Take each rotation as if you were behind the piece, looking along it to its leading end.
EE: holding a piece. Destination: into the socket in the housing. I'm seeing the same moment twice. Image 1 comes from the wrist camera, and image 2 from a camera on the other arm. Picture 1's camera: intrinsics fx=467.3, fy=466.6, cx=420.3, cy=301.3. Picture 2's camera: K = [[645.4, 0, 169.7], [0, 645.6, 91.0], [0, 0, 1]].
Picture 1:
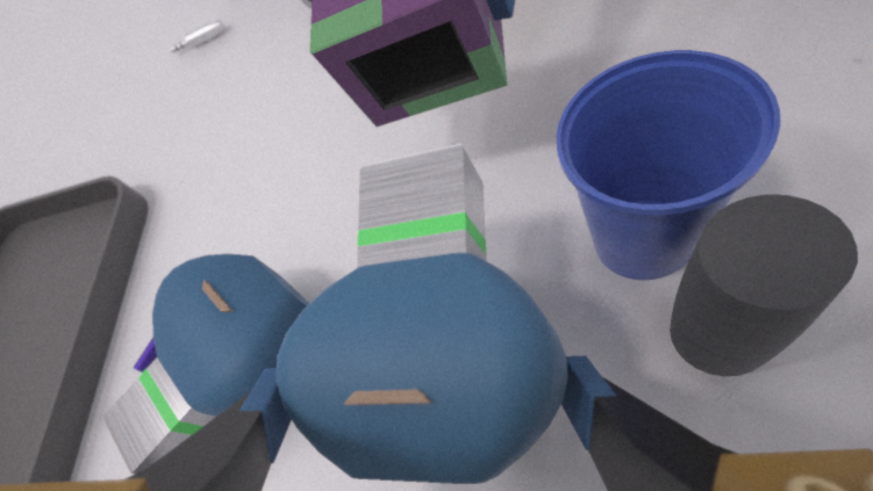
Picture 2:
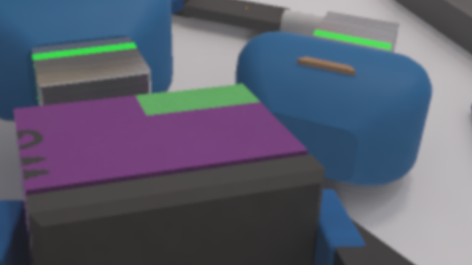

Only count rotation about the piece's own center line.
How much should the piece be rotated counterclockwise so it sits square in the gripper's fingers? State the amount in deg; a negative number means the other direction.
-22
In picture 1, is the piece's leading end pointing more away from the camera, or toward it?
Away
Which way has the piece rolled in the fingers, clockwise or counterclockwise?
Counterclockwise
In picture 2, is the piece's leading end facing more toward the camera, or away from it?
Toward
